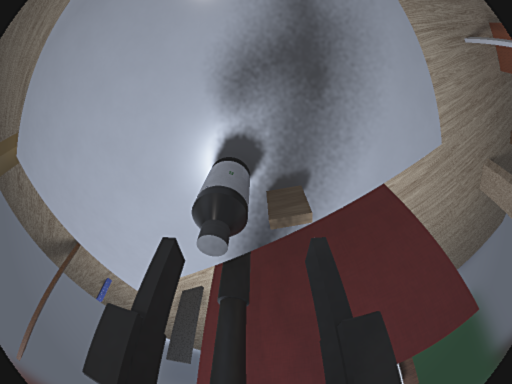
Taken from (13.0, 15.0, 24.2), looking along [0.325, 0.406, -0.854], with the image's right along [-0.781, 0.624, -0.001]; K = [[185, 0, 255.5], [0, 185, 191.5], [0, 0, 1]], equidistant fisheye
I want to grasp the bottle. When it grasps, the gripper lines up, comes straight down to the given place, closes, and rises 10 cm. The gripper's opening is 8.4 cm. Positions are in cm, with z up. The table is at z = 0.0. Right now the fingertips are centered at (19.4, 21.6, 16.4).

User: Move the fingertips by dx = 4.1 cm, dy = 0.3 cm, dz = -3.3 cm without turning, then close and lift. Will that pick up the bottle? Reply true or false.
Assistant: true

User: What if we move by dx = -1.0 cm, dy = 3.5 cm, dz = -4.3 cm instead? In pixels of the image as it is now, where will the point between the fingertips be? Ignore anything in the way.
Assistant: (280, 230)

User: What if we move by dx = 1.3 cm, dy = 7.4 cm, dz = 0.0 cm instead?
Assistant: (286, 296)

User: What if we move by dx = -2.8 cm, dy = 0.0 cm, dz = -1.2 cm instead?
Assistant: (277, 218)

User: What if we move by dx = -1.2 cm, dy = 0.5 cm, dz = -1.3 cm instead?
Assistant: (262, 233)

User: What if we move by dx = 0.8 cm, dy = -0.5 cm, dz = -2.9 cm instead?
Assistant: (232, 223)

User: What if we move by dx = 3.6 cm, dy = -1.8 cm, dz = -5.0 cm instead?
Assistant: (203, 212)

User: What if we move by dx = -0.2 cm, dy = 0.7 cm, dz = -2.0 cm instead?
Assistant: (252, 233)

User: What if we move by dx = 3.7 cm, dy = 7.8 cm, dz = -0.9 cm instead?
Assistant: (266, 296)
